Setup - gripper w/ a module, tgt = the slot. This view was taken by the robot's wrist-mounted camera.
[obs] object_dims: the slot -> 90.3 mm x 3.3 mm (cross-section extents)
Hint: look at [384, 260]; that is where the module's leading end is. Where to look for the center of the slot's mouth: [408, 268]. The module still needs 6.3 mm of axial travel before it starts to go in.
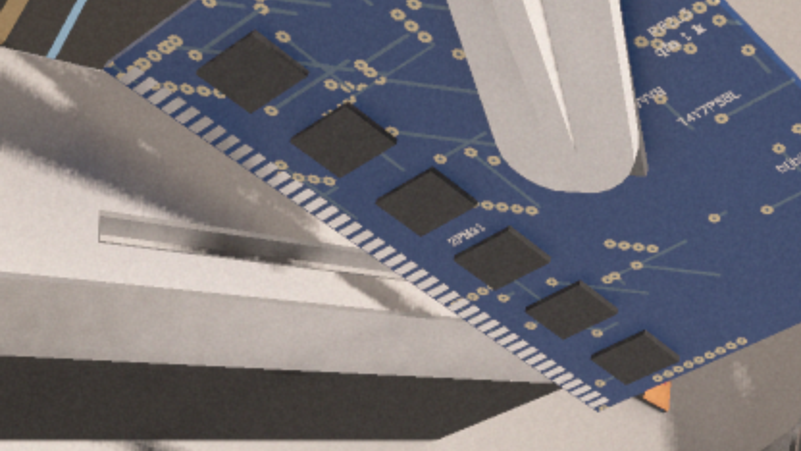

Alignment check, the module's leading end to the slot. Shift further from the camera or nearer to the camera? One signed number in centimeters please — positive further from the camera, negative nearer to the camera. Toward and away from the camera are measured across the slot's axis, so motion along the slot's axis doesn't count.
0.93
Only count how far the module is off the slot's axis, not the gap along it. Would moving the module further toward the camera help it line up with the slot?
No
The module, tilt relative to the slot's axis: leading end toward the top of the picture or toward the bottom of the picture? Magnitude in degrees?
Down, 1°
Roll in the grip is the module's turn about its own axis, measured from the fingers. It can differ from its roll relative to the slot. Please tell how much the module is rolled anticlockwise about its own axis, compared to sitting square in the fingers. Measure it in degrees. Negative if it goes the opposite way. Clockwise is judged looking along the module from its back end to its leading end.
0
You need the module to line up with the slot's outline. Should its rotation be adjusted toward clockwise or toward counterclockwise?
It should be adjusted toward counterclockwise.
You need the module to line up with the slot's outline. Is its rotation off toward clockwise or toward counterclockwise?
It's off toward clockwise.
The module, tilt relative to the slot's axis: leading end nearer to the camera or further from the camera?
Nearer
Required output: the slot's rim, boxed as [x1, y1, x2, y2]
[108, 215, 613, 304]
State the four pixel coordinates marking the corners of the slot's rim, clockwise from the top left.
[108, 215], [610, 287], [613, 304], [108, 239]
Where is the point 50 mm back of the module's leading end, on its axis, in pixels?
[650, 113]
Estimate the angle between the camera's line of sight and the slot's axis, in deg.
44°
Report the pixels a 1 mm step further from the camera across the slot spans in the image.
5.1
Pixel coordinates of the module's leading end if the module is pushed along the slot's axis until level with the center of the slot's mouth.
[356, 275]
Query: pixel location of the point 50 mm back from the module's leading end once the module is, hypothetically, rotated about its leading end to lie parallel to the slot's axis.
[645, 126]
